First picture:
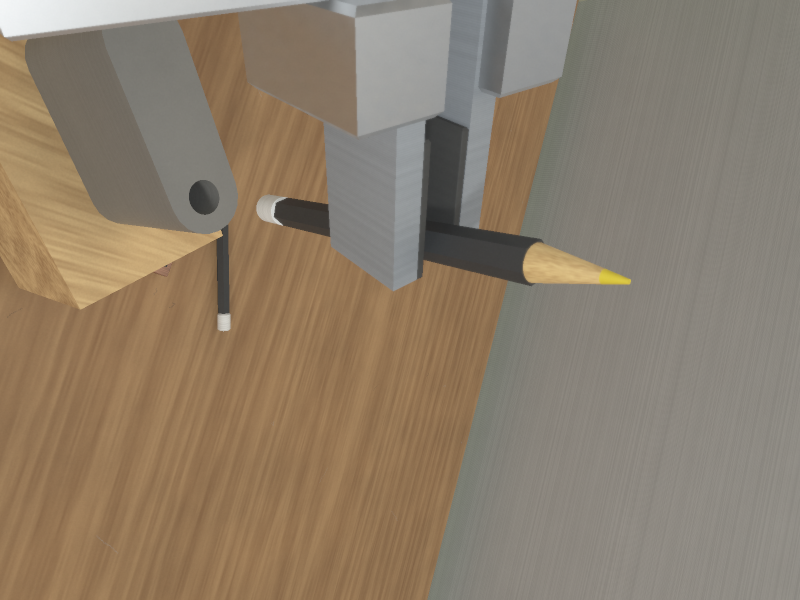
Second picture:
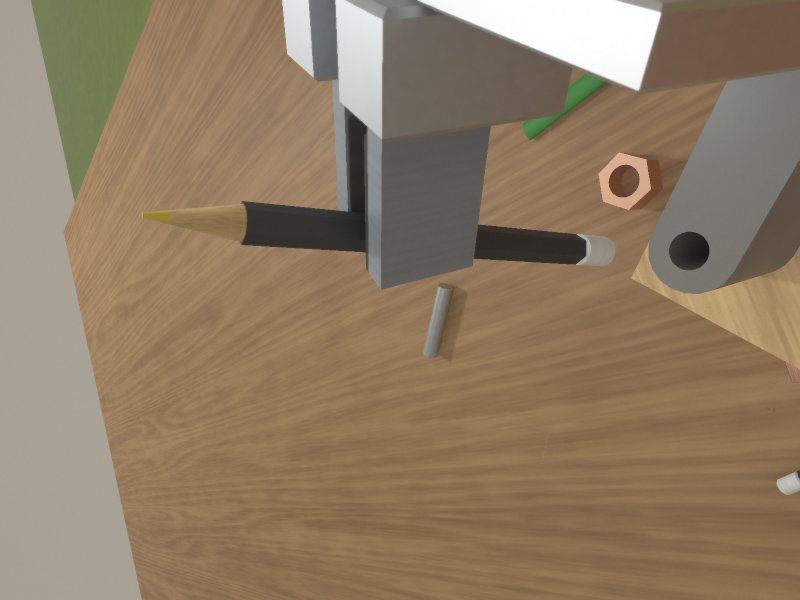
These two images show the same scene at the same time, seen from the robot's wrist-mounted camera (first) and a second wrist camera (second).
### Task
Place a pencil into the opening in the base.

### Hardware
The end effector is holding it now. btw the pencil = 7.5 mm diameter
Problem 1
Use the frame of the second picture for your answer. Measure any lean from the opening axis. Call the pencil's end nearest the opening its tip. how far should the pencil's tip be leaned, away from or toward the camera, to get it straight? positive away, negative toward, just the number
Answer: +9°

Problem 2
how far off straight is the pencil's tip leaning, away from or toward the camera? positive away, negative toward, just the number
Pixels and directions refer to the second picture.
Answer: -9°

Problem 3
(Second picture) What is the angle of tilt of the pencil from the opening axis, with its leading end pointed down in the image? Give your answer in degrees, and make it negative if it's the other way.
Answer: 9

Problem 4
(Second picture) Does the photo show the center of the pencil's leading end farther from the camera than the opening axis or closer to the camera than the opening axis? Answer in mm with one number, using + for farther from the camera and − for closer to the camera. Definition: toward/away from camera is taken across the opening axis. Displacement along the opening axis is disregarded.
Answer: 4.3

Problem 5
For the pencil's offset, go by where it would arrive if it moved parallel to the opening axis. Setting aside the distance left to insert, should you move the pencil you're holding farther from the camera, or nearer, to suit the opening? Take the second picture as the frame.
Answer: Nearer
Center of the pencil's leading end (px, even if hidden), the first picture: x=267, y=207
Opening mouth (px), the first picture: x=204, y=197
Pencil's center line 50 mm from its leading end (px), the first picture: x=373, y=229
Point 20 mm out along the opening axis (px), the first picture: x=241, y=199
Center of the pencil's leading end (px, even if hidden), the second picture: x=605, y=251
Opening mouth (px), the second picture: x=688, y=251
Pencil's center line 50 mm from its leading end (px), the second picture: x=445, y=239
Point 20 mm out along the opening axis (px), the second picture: x=657, y=256
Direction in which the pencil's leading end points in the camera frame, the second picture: [0.86, 0.01, 0.51]
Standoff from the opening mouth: 38.9 mm
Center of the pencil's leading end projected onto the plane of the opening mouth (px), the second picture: x=671, y=242
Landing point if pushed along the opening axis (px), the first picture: x=190, y=202

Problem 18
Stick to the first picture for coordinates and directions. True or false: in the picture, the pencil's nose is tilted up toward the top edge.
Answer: True

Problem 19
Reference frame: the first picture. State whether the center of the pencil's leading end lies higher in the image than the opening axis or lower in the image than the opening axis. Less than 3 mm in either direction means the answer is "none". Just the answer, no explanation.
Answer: none
